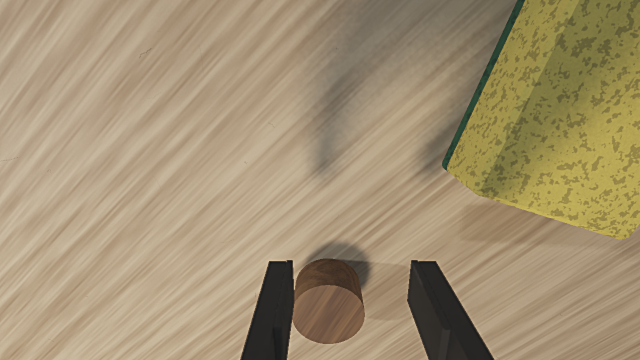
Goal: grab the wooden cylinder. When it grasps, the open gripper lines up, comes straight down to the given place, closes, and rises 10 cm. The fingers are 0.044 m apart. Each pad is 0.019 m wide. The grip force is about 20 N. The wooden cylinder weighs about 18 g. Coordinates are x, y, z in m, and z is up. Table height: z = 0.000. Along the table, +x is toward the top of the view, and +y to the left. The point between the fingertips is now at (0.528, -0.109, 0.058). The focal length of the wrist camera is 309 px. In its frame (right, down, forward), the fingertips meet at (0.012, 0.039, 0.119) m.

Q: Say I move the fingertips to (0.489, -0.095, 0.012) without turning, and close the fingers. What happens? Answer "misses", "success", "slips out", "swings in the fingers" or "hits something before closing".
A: hits something before closing

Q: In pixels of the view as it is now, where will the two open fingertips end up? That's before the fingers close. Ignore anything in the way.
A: (278, 287) and (356, 287)

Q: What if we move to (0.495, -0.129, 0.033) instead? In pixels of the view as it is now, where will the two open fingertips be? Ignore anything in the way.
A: (341, 305) and (431, 305)

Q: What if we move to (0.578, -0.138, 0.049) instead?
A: (374, 148) and (497, 148)

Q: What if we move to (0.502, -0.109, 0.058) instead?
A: (295, 333) and (402, 333)
